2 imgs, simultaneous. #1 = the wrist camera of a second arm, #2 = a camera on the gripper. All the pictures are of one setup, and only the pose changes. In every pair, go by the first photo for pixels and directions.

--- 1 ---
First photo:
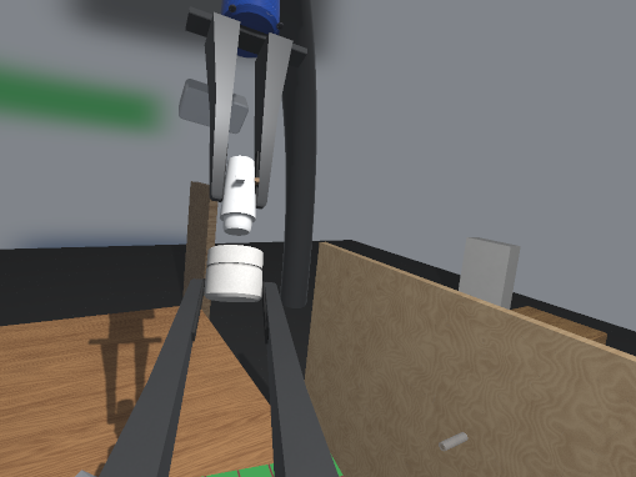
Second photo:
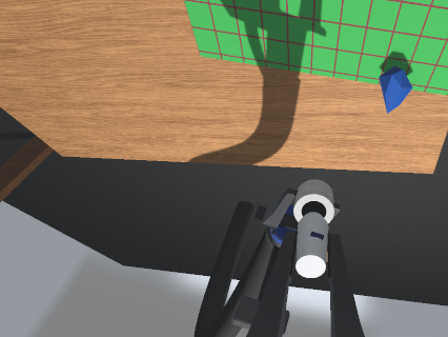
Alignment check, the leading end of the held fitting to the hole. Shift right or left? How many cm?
0.0 cm
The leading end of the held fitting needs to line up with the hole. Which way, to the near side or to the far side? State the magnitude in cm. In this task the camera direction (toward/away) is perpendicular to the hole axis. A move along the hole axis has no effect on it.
0.0 cm
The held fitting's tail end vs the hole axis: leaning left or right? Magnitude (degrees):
0°

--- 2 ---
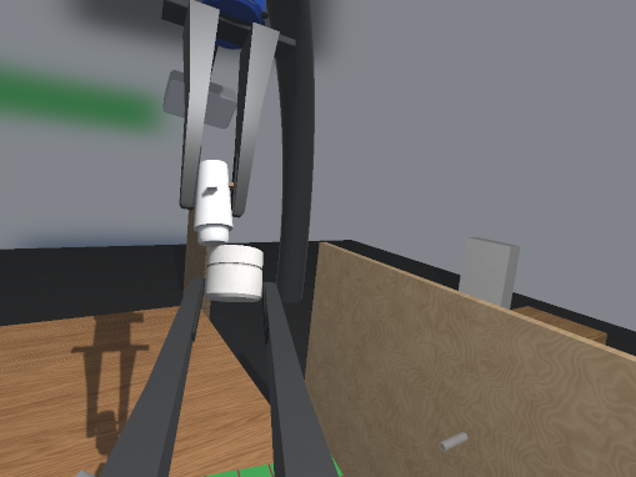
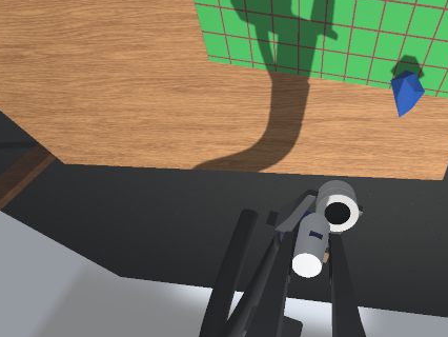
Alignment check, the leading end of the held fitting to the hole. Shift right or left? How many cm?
Right, 1.2 cm
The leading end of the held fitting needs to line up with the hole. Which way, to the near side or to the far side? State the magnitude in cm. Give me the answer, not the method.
Far side, 0.9 cm
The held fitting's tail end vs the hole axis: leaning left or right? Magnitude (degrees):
Left, 5°

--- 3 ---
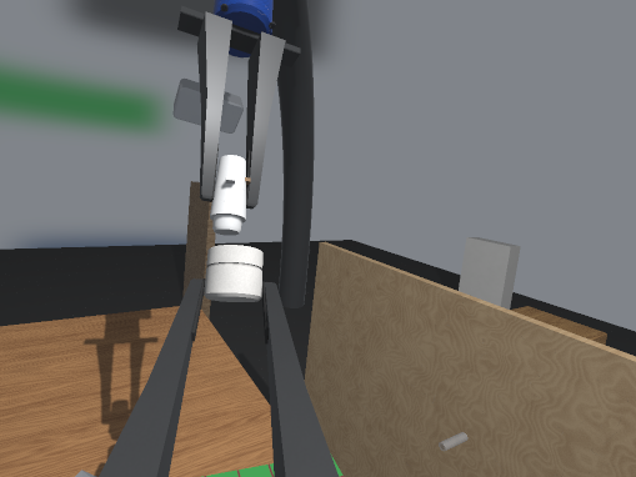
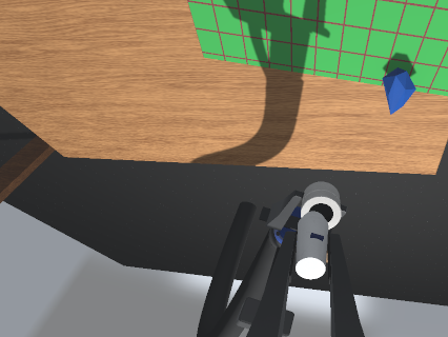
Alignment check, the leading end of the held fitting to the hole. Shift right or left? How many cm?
Right, 0.5 cm
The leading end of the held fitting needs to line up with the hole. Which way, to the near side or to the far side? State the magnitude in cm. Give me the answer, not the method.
Near side, 0.1 cm
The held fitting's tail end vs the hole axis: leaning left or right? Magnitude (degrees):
Right, 1°

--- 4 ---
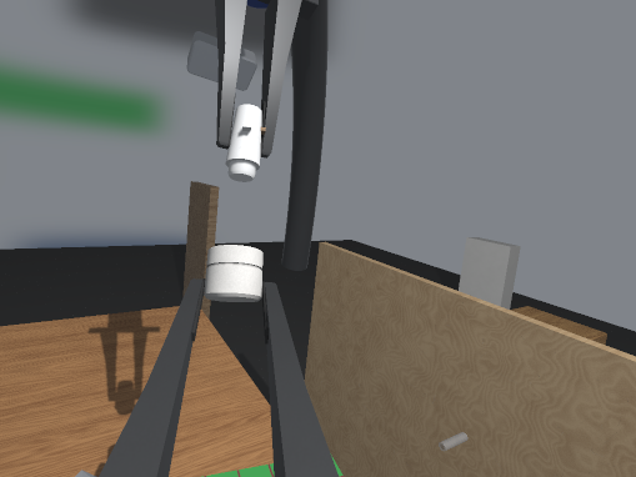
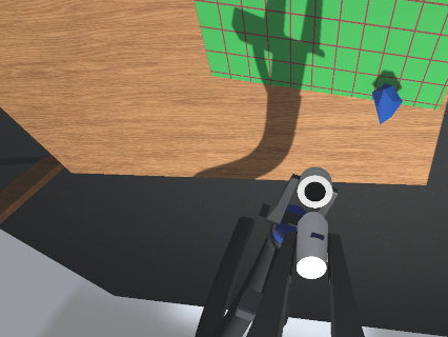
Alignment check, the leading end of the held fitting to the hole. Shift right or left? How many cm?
Left, 0.1 cm
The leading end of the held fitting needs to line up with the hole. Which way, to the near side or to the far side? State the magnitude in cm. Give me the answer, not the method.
Far side, 0.3 cm
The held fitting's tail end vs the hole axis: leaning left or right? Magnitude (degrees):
Right, 3°

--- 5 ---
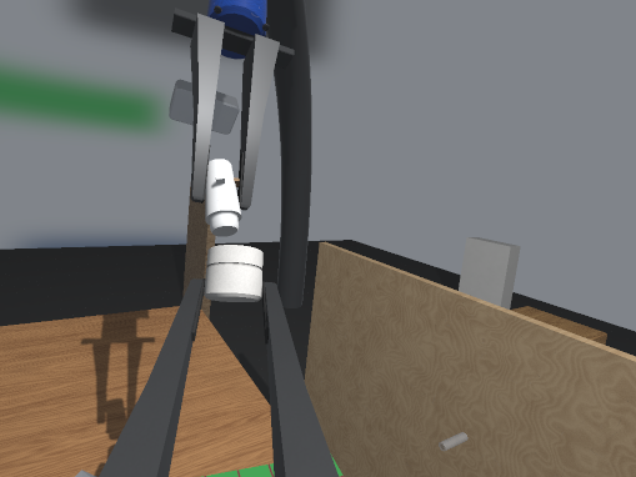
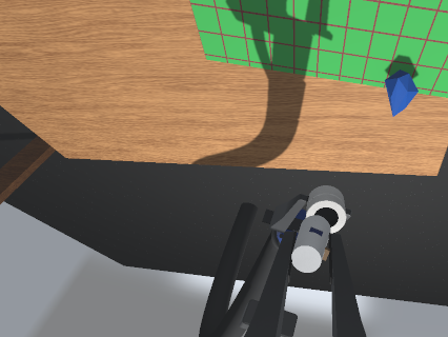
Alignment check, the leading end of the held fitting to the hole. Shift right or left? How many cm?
Right, 0.6 cm
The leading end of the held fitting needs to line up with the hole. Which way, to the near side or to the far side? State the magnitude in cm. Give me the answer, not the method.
0.0 cm
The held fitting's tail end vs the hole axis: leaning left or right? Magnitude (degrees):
Left, 9°
